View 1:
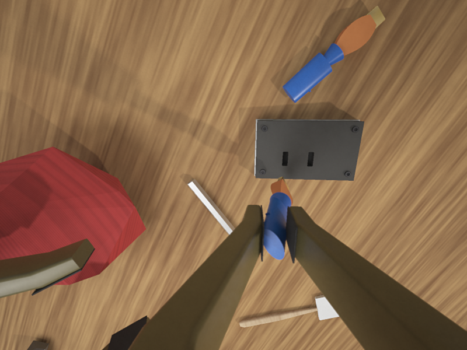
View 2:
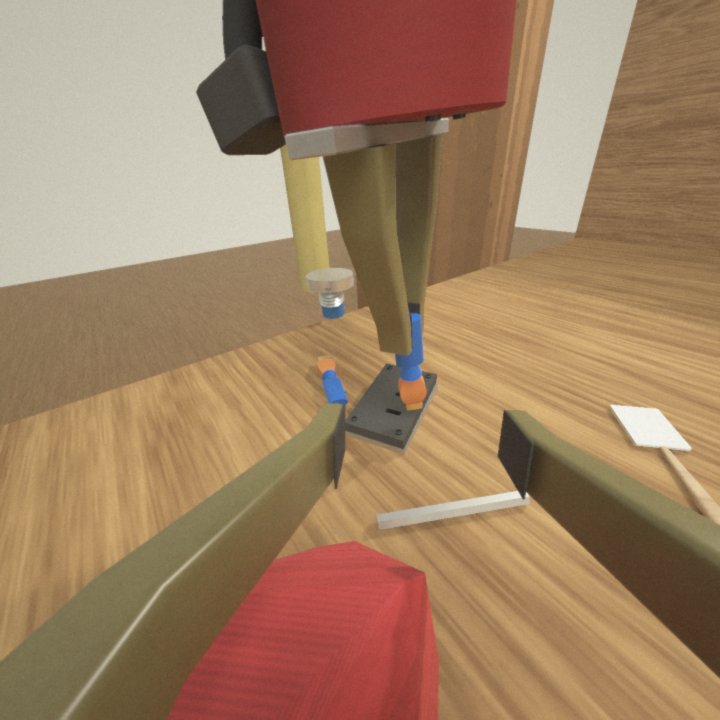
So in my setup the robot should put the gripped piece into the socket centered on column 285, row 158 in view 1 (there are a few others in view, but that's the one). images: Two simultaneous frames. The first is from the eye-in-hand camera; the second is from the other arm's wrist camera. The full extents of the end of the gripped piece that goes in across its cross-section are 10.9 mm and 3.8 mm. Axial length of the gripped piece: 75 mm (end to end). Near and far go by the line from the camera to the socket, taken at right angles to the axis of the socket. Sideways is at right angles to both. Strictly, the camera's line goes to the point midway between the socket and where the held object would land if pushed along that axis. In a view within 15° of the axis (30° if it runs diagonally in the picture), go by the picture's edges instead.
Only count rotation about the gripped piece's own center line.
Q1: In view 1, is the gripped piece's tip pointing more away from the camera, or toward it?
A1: Away
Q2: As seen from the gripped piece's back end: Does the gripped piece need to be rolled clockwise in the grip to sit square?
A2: Yes
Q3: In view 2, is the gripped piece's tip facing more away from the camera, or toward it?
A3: Away
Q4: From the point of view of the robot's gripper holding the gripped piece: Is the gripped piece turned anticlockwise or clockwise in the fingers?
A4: Anticlockwise
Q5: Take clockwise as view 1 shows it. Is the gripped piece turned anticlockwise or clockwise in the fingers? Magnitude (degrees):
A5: 30 degrees anticlockwise
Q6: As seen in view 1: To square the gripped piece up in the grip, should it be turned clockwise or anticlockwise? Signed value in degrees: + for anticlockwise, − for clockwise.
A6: -30
